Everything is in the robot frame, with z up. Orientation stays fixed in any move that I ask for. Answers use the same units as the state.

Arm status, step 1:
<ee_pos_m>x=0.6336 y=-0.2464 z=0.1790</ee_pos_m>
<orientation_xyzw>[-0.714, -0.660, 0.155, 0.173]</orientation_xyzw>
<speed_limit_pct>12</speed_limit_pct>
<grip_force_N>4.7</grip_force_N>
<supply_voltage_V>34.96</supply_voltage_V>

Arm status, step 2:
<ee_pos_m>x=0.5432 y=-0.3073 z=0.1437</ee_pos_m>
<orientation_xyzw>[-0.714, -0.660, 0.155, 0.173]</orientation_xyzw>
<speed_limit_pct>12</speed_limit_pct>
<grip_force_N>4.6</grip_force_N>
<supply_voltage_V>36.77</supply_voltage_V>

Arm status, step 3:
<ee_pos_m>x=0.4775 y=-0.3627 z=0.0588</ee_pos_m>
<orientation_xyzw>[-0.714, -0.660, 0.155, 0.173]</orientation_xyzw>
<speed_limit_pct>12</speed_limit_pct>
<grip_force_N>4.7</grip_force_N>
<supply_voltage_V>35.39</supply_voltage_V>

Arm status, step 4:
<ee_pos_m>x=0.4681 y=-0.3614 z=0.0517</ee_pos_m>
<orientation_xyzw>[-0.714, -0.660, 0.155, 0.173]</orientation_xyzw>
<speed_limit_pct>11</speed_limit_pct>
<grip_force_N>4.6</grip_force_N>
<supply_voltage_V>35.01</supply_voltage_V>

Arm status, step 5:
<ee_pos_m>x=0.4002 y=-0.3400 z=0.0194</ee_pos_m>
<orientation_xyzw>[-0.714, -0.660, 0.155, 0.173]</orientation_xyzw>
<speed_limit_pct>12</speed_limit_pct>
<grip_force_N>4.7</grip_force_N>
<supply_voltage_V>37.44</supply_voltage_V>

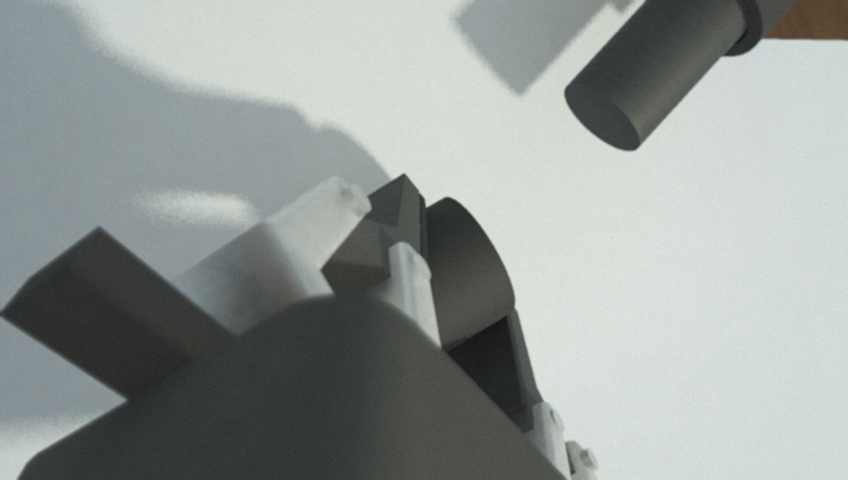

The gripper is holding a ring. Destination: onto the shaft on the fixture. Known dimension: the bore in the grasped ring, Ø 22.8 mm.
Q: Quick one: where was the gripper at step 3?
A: x=0.4775 y=-0.3627 z=0.0588
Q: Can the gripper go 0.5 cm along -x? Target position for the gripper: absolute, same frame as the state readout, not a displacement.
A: x=0.3952 y=-0.3400 z=0.0194
